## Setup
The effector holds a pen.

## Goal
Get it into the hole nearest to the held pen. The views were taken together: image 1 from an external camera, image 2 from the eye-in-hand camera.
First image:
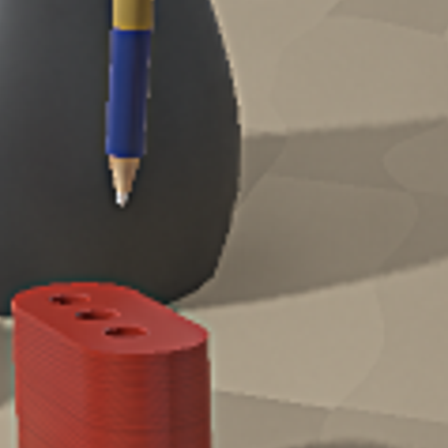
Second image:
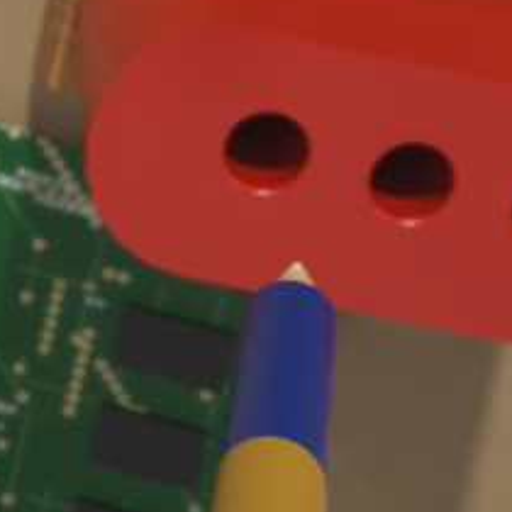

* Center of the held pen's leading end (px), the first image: (122, 205)
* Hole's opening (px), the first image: (125, 331)
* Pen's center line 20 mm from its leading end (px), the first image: (127, 104)
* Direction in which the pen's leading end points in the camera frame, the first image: [-0.04, 0.96, 0.26]
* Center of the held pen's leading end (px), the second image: (297, 267)
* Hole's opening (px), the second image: (266, 153)
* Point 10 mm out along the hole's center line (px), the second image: (278, 196)
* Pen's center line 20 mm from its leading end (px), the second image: (283, 378)
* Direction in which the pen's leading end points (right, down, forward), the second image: [0.17, -0.29, 0.94]
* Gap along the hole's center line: 24.4 mm
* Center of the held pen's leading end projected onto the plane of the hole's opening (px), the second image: (266, 153)
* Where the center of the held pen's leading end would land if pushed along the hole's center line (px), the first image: (125, 331)
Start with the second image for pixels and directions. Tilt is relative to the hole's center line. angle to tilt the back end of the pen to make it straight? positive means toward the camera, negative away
-3.8°
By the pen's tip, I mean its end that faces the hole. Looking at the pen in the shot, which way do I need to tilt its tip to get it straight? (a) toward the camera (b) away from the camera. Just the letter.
a
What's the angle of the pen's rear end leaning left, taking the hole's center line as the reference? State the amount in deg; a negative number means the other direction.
8.9
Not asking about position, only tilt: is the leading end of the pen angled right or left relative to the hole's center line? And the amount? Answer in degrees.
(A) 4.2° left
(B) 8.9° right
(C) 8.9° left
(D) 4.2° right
B
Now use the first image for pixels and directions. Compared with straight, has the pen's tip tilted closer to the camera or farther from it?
Farther from the camera.
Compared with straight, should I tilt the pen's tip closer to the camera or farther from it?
Closer to the camera.
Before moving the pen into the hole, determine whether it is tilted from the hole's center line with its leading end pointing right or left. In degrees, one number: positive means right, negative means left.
-4.6
